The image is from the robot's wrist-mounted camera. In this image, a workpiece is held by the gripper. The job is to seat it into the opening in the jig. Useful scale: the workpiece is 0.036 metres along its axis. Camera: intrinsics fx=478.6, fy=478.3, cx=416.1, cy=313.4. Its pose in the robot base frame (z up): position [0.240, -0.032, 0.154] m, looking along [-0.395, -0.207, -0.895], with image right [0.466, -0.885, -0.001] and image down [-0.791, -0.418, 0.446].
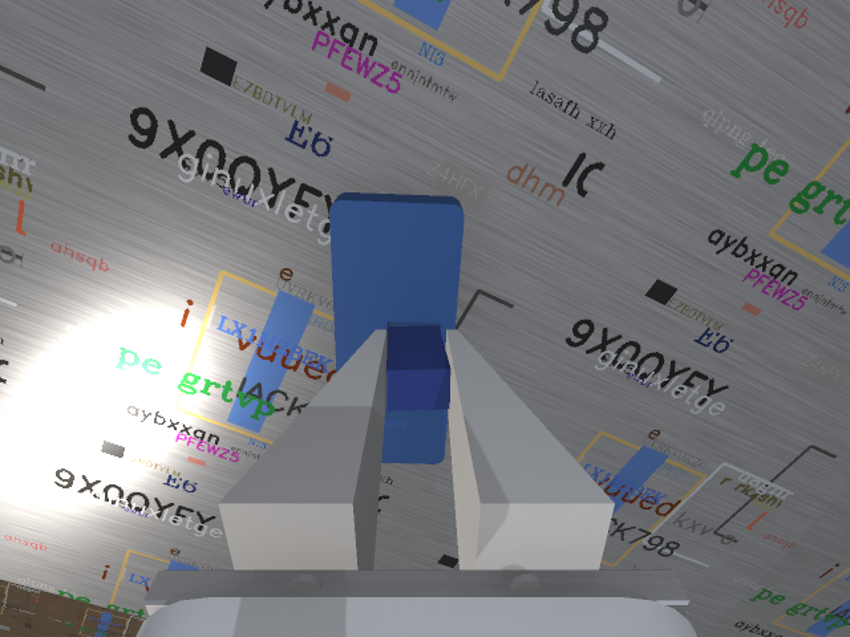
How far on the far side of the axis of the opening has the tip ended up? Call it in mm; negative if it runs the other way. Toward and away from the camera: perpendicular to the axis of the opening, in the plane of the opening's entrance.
-0.8
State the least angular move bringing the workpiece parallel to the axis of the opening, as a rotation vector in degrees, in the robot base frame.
[1, -8, 0]
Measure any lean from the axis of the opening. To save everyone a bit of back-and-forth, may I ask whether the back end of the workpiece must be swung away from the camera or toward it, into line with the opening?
Away
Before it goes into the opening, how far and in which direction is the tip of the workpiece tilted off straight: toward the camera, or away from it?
7° away from the camera
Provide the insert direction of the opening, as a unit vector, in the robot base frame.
[0.00, 0.00, -1.00]
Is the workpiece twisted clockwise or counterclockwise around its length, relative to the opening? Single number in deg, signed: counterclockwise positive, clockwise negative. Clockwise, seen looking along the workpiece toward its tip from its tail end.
2
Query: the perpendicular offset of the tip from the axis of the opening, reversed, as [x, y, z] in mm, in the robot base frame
[-0.6, -0.6, 0.0]
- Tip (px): [413, 343]
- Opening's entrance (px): [414, 339]
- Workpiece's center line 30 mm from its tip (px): [417, 381]
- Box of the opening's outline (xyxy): [387, 321, 441, 357]
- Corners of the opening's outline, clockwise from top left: [387, 321], [441, 323], [439, 357], [387, 355]
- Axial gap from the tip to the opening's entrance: 3.8 mm
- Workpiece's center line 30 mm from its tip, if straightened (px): [412, 392]
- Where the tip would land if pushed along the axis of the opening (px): [413, 337]
